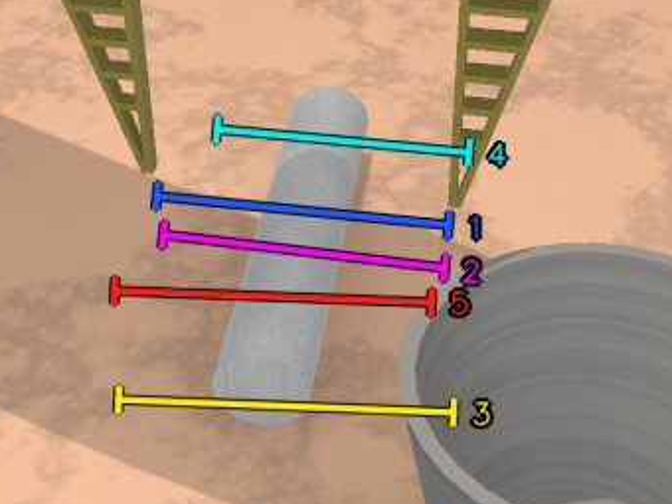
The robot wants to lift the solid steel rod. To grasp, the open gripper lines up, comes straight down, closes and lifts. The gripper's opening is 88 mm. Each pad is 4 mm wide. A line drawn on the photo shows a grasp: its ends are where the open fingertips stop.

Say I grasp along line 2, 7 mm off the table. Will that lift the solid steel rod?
Yes.
